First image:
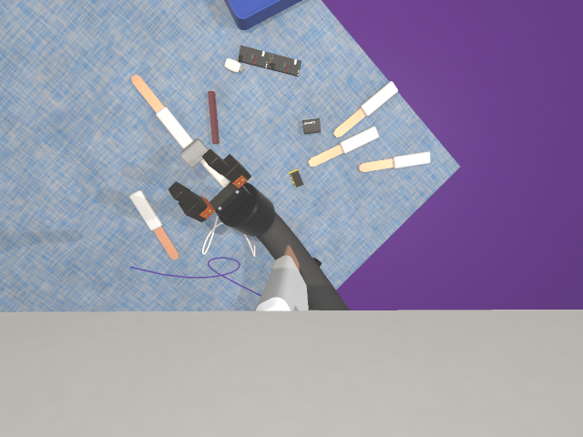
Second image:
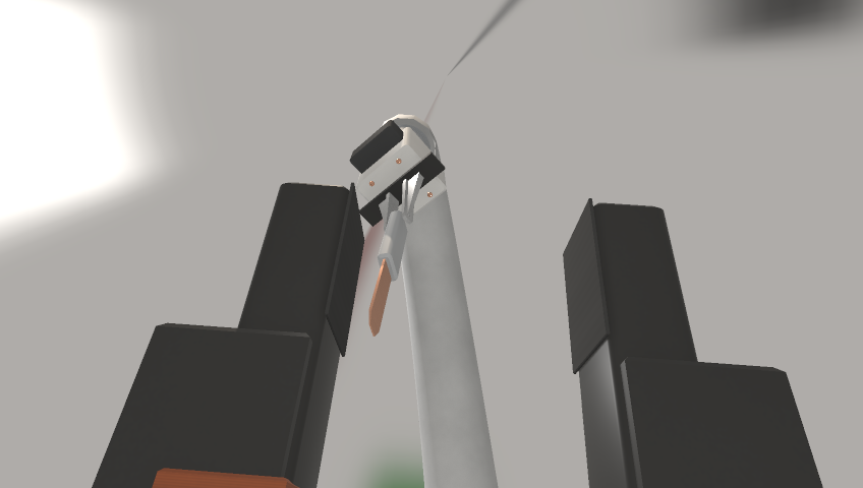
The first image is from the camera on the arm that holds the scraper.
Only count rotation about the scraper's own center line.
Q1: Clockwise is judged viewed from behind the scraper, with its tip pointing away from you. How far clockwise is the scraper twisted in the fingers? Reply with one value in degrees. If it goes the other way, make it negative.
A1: -28
